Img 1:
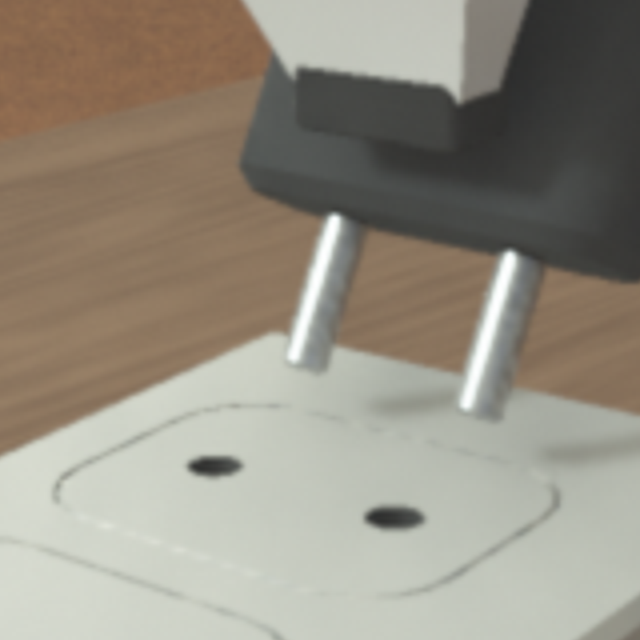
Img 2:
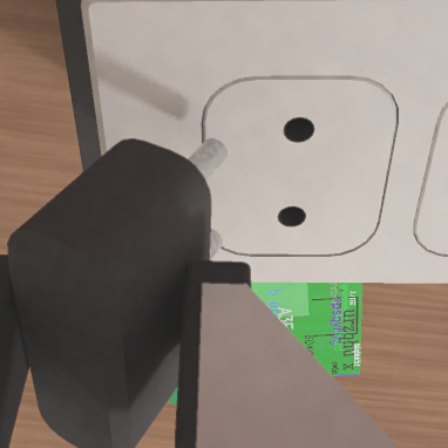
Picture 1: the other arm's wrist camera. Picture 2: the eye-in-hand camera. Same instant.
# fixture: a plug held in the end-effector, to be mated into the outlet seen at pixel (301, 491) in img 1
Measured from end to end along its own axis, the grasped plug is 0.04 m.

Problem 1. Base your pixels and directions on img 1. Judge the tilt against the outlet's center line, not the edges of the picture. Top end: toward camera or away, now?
away
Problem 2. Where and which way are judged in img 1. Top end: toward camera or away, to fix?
toward
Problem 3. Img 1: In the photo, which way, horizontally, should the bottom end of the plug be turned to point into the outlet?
Right
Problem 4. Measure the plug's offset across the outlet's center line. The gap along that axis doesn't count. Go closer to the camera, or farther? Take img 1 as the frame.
Closer.
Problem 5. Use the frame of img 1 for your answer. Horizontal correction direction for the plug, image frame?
left
